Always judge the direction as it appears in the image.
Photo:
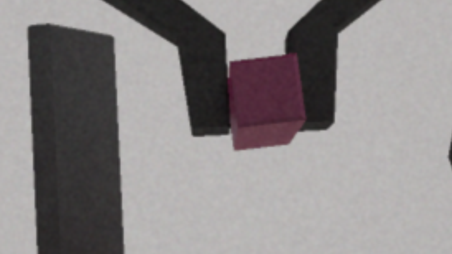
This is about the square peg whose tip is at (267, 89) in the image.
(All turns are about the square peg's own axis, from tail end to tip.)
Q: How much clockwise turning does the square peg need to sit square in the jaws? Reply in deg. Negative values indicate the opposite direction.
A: 4

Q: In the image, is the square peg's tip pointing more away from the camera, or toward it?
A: toward
